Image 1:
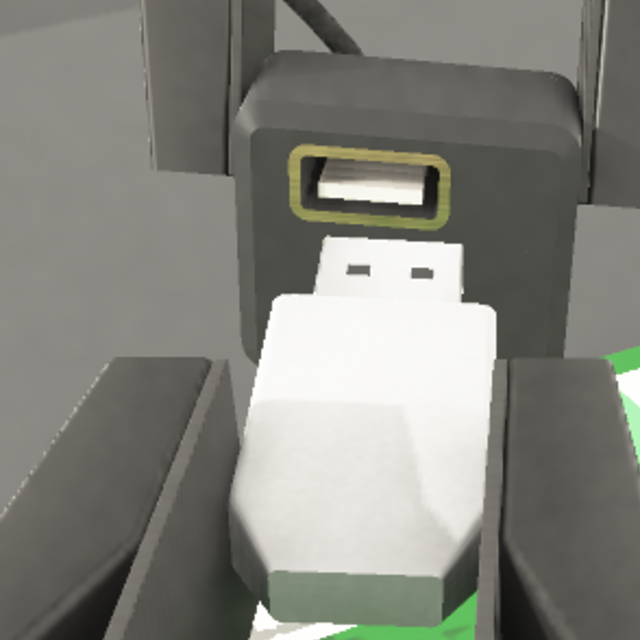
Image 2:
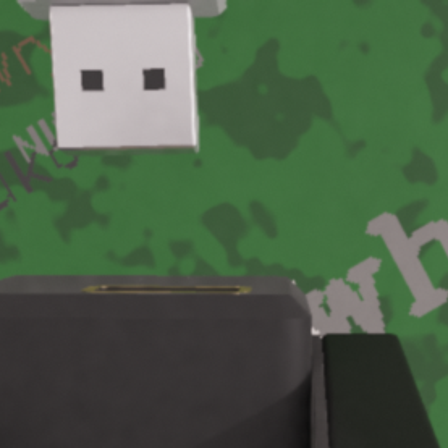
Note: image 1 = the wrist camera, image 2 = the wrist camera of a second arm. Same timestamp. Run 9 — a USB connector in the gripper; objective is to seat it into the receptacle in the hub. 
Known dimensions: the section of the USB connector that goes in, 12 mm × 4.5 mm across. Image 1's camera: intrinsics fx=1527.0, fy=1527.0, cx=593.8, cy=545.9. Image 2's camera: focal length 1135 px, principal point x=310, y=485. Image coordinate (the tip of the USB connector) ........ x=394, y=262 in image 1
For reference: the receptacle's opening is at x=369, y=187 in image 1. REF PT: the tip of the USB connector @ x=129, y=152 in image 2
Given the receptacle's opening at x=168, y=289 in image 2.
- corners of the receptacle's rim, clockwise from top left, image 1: x=299, y=154, x=439, y=166, x=437, y=220, x=300, y=209
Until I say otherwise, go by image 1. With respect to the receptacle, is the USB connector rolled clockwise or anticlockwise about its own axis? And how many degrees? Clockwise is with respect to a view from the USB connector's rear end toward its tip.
0°
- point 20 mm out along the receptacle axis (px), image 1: x=345, y=278
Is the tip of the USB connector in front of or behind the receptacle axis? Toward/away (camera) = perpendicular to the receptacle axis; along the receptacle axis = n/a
behind
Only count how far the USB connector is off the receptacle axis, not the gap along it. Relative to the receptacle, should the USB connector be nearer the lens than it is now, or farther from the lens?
Nearer
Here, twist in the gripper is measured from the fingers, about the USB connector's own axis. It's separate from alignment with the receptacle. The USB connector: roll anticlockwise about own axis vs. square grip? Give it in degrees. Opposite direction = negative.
-4
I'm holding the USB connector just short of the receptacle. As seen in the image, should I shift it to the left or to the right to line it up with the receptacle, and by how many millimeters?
To the left, 3.6 mm
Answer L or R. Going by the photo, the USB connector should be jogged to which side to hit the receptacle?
L
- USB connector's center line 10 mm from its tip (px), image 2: x=123, y=33
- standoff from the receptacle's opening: 11.8 mm
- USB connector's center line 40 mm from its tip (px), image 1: x=361, y=555
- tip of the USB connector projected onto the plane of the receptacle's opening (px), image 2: x=133, y=287
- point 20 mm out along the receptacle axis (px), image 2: x=162, y=51
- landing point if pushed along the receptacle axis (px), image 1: x=404, y=210
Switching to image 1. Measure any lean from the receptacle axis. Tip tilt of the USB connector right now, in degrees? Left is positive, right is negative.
+3°
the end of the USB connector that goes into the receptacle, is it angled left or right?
left
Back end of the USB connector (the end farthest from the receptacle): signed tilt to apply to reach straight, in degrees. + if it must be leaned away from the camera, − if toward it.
-5°
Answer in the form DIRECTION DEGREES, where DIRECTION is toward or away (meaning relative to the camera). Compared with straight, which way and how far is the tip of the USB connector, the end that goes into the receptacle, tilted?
toward 5
